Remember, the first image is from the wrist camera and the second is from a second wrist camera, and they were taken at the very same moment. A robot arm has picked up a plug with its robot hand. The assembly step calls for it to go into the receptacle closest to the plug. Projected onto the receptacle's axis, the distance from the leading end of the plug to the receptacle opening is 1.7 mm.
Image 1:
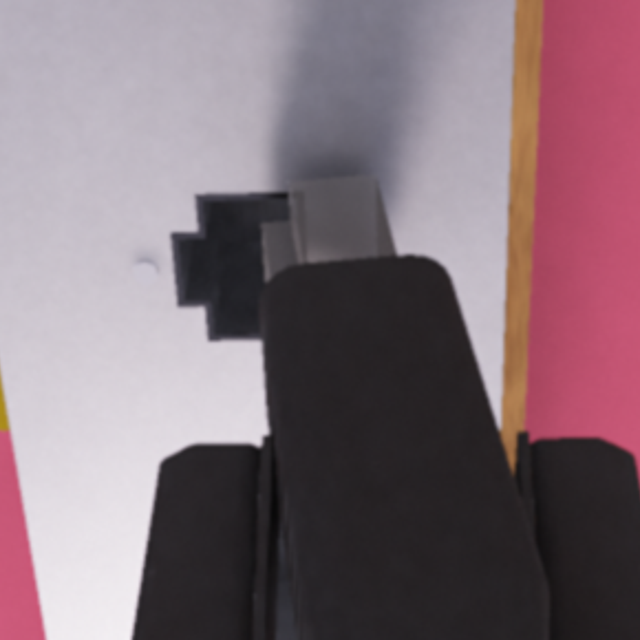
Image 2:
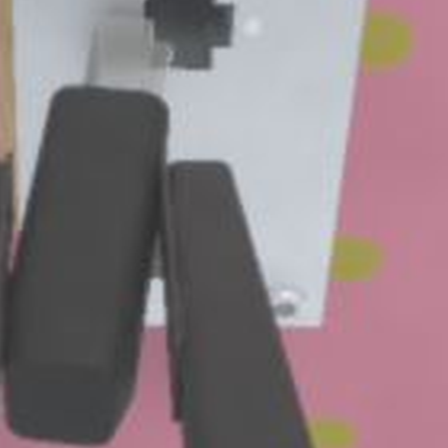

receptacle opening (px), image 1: (254, 268)
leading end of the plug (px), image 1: (334, 244)
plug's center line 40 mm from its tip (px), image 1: (406, 574)
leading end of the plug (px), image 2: (124, 53)
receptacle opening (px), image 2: (179, 25)
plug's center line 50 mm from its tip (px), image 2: (65, 369)
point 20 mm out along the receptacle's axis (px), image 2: (185, 136)
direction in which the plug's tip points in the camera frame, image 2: [0.15, -0.65, 0.74]
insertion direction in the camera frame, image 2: [0.02, -0.66, 0.75]
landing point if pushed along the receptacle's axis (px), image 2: (124, 44)
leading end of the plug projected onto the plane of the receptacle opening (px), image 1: (334, 233)
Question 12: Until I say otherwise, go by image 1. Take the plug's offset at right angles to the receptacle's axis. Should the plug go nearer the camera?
No
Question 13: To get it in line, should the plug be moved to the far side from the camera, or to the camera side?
To the far side from the camera, 4 mm.
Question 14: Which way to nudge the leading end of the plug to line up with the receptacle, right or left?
left
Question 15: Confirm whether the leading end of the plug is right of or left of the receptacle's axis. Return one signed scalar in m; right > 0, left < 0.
0.006
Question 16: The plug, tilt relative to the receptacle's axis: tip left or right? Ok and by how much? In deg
left, 7°
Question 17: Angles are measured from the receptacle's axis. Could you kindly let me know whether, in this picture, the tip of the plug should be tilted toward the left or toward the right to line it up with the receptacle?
The tip should be tilted toward the right.
